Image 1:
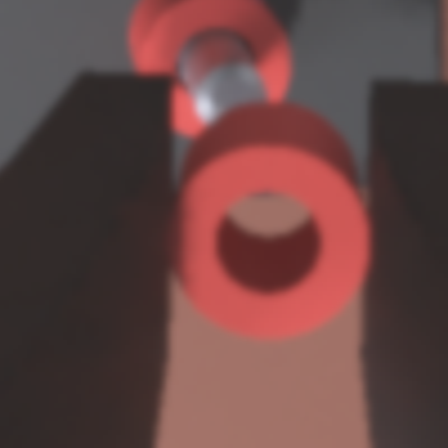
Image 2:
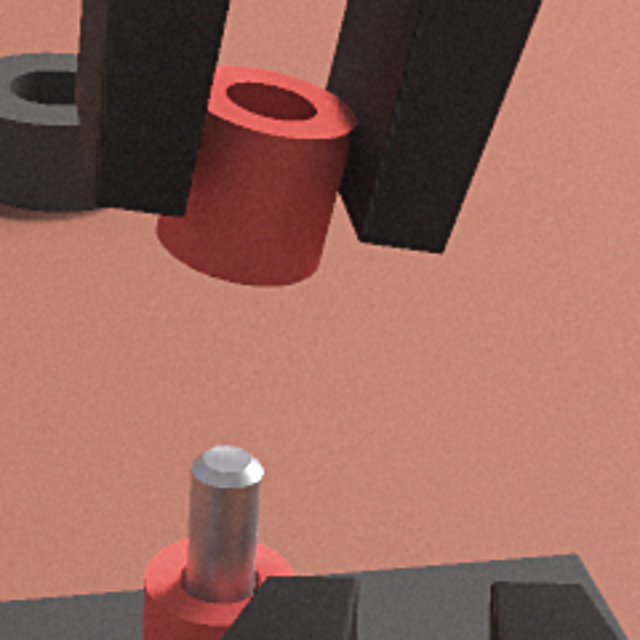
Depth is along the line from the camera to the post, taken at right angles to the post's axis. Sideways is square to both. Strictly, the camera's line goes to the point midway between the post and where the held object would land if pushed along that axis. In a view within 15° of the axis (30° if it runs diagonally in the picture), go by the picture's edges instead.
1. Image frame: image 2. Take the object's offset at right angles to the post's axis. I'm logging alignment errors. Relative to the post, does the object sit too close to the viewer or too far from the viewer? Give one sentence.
It sits too far from the viewer.
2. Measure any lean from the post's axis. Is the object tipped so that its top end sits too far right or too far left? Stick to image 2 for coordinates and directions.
right
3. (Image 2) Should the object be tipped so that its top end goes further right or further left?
left
